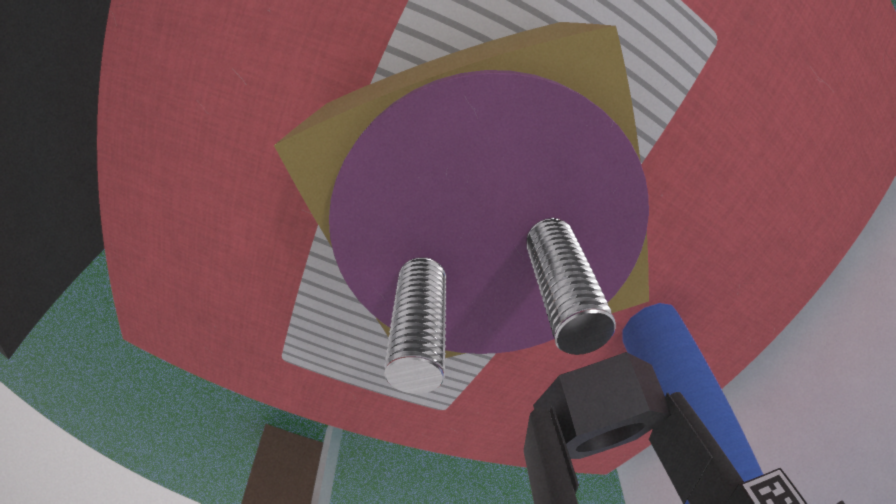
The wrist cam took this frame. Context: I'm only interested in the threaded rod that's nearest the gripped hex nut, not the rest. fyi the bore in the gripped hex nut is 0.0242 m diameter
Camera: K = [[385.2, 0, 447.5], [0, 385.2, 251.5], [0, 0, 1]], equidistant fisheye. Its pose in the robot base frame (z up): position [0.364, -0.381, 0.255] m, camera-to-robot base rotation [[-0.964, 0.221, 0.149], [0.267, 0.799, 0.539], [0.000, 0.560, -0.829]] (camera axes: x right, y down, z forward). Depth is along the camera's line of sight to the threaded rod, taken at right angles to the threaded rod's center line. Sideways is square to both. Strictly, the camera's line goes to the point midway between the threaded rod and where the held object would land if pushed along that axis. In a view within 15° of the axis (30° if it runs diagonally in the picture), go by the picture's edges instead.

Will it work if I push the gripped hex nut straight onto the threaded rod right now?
Not yet. Tilt the gripped hex nut's back end 13° toward the camera, pivoting on its leading end. Shift the gripped hex nut 0.32 cm right and 0.89 cm toward the camera. Then guide it straight on.

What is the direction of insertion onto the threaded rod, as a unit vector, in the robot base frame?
[0.00, 0.00, -1.00]

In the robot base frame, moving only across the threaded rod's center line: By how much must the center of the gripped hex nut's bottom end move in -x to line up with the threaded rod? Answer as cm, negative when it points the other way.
0.15

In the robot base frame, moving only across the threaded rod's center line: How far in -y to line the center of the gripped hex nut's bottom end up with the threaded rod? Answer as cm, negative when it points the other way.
0.93

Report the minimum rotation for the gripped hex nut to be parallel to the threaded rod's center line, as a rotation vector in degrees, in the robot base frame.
[12, 4, 0]

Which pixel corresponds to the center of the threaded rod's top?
(586, 334)

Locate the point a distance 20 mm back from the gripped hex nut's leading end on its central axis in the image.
(610, 437)

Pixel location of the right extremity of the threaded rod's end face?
(614, 323)

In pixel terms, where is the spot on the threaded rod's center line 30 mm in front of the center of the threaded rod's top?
(609, 403)

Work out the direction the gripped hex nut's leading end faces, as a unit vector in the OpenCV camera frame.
[-0.12, -0.70, 0.70]

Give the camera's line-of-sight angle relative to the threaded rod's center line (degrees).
50°

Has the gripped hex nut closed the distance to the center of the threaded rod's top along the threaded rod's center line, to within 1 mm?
No

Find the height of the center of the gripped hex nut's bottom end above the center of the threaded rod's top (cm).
1.57 cm

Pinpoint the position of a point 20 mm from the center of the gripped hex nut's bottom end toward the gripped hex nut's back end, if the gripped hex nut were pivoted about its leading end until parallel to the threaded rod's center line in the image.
(607, 434)
